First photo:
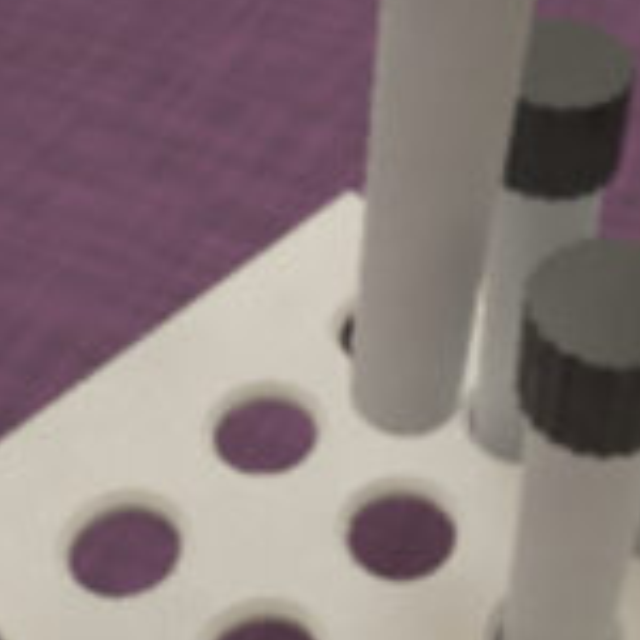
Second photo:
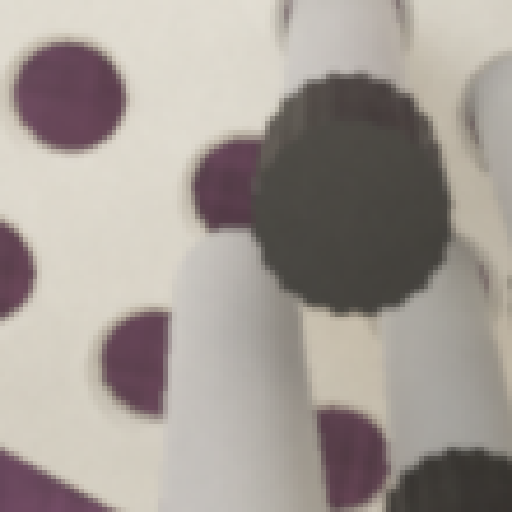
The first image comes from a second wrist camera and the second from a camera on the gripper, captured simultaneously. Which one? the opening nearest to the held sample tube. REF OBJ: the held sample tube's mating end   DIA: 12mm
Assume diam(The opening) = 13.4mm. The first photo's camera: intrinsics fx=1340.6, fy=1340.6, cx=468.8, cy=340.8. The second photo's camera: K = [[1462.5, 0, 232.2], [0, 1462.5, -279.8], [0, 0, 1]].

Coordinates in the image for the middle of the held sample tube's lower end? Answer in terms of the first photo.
[404, 397]
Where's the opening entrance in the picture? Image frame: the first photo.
[401, 528]
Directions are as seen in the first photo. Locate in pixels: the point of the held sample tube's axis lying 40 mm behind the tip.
[444, 98]
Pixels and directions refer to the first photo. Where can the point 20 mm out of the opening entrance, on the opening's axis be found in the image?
[402, 423]
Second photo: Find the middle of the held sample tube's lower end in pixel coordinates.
[235, 286]
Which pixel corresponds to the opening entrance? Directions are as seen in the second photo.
[248, 198]
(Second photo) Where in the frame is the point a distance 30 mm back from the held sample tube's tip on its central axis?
[241, 456]
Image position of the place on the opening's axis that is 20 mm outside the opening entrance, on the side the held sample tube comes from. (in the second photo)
[237, 276]
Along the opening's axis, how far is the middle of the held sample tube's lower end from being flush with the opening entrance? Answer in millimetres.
24 mm
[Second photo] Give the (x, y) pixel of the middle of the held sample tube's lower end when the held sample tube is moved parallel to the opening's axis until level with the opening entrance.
[248, 192]
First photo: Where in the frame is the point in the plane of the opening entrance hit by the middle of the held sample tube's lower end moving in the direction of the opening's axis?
[402, 524]
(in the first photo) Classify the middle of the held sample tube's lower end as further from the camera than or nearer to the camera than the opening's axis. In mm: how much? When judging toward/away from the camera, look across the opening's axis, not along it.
Further, 1 mm
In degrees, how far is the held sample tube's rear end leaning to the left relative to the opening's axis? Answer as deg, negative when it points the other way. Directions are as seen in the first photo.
-5
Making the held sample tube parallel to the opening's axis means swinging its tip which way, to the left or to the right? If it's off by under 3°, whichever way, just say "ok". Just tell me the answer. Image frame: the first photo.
Right
